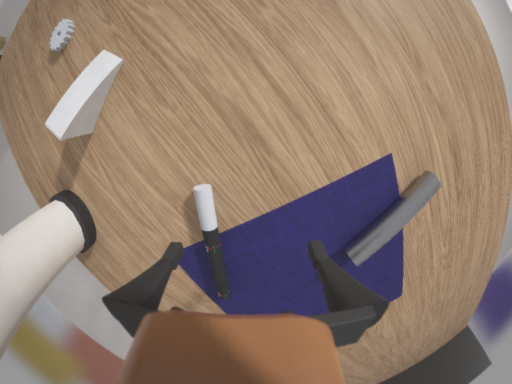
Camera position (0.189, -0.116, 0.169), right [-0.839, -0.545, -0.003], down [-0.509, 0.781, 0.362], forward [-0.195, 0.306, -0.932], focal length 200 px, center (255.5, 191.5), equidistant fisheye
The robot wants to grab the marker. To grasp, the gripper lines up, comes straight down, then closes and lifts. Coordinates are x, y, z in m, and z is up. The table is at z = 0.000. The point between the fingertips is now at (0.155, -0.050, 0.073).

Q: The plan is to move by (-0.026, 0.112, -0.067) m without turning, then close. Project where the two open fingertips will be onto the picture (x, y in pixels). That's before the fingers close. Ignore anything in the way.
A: (187, 282) and (249, 285)

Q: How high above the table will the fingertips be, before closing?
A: 0.006 m

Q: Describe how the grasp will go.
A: It's held firmly, and lifts cleanly.
